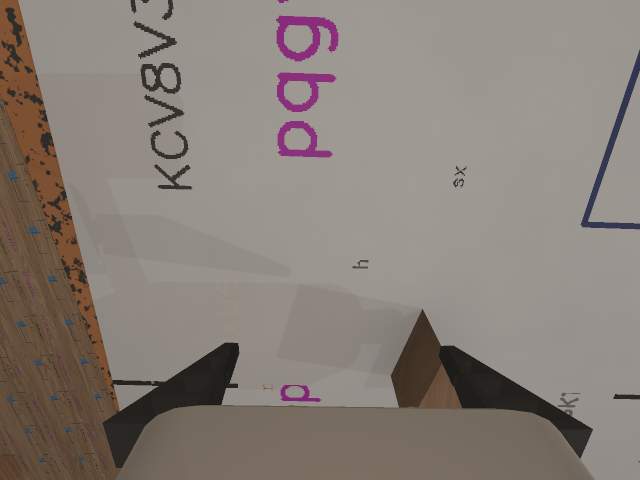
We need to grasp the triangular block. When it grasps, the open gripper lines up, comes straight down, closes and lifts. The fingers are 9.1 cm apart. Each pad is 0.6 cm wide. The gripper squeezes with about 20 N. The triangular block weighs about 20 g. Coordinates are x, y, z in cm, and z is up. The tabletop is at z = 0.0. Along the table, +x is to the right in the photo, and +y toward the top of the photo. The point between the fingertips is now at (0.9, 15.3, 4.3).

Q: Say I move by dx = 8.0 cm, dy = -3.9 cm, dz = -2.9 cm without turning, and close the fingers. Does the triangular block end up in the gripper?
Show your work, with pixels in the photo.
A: Open fingertips: (395, 369) and (553, 372)
Their height above the table: 1.5 cm
Way in: clear.
The fingers overlap it by 2.5 cm from their tips.
Width at the pads: 2.8 cm
Once gripped, the pads press on it about 20° from head-on.
Weight: about 20 g
Center of mass: (428, 378), 0.1 cm horizontally from the middle of where it's gripped
The pads can hold that.
Answer: Yes.
